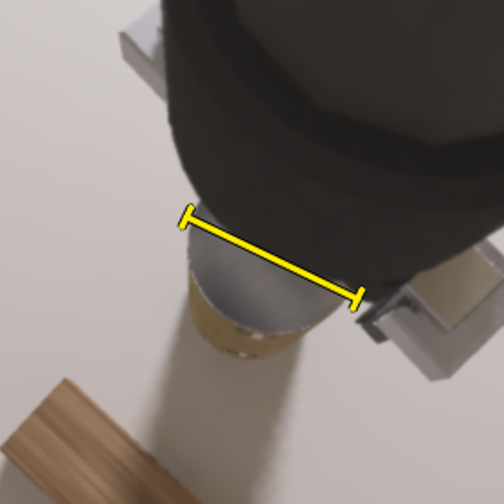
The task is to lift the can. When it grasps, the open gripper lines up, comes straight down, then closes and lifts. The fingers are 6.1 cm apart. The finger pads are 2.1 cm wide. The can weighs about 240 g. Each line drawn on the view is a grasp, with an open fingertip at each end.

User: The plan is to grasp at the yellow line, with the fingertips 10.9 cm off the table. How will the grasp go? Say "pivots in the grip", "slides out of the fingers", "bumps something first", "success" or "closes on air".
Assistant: success
